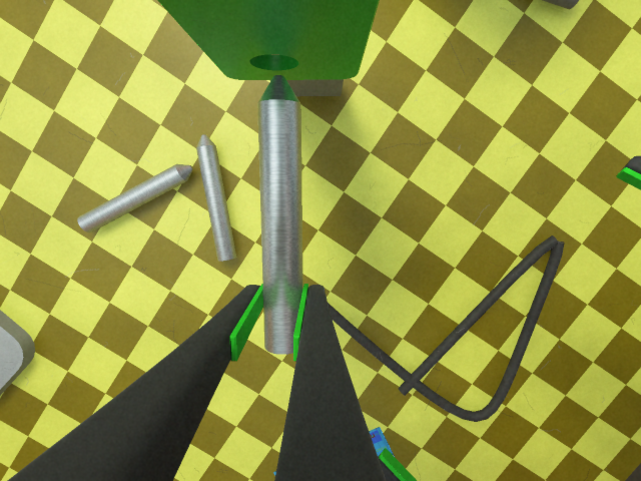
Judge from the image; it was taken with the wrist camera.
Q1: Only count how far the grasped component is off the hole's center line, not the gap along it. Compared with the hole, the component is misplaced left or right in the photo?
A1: Right
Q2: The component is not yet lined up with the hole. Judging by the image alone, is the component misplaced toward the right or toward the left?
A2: Toward the right
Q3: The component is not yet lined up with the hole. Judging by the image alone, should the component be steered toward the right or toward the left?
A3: Toward the left
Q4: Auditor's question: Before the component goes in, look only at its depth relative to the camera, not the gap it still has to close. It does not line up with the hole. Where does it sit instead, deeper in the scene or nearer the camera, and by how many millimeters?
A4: Deeper in the scene, 6.5 mm
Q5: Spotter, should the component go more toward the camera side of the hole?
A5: Yes
